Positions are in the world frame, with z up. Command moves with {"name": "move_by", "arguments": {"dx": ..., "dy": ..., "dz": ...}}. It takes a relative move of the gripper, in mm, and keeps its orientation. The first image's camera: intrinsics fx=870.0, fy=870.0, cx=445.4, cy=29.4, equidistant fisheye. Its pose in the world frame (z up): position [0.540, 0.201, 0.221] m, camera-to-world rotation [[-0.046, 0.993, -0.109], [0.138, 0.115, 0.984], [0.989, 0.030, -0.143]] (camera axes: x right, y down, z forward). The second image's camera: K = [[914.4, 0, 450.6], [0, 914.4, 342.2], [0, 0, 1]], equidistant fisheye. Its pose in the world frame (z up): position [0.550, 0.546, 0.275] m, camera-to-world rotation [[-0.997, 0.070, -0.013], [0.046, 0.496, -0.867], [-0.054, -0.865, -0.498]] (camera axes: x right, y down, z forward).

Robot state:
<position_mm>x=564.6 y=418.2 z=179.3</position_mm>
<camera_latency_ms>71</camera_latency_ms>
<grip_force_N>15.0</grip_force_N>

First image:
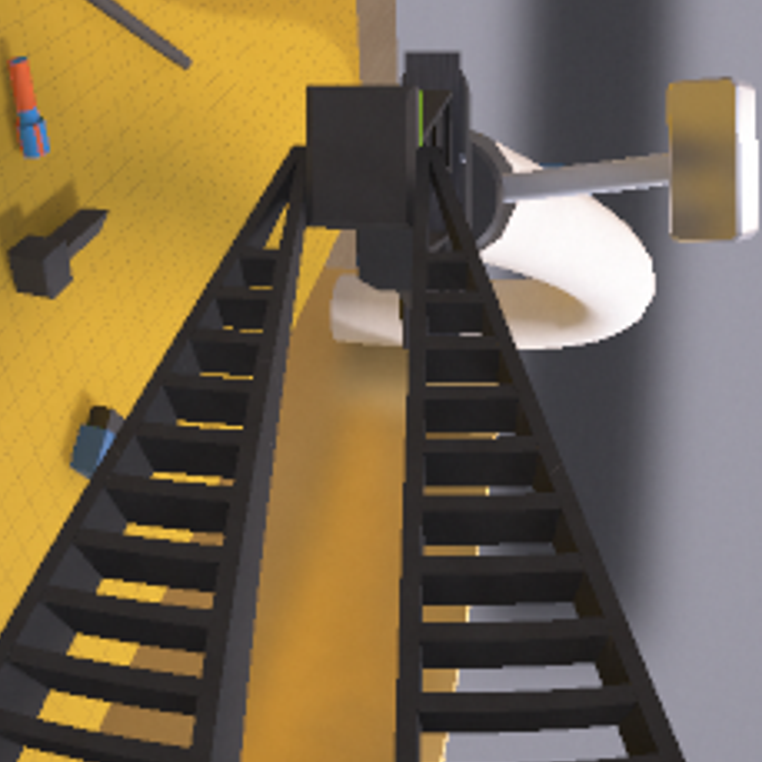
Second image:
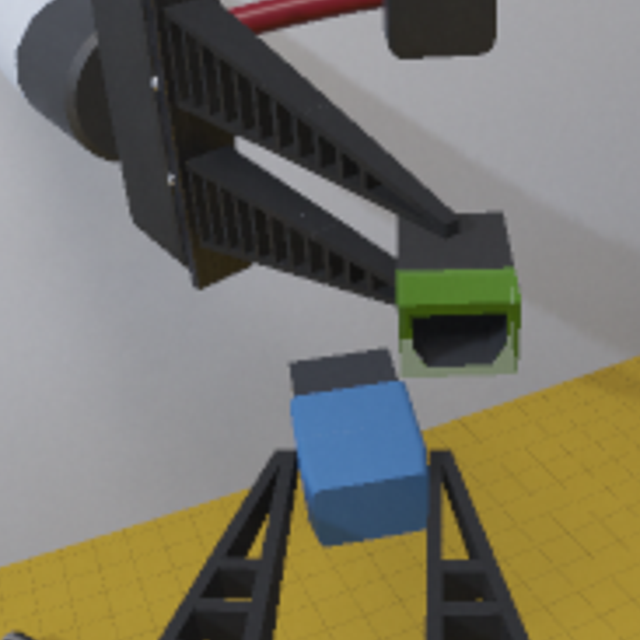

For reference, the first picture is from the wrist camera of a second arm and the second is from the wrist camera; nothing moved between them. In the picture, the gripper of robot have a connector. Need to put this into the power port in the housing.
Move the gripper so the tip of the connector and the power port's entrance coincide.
{"name": "move_by", "arguments": {"dx": -23.7, "dy": -12.7, "dz": -0.3}}
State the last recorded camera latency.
71 ms
